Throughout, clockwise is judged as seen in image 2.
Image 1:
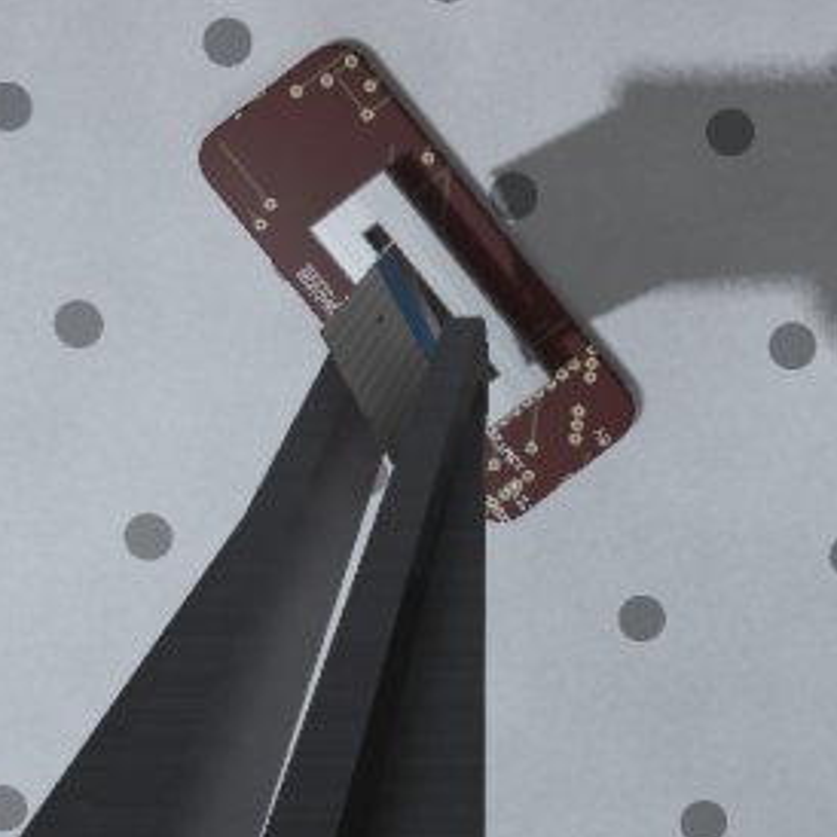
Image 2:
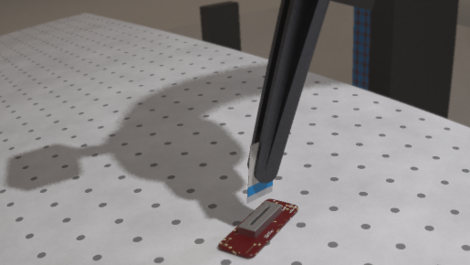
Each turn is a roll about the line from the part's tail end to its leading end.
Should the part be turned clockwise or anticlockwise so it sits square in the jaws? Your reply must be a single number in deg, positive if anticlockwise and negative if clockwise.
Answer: -26.1
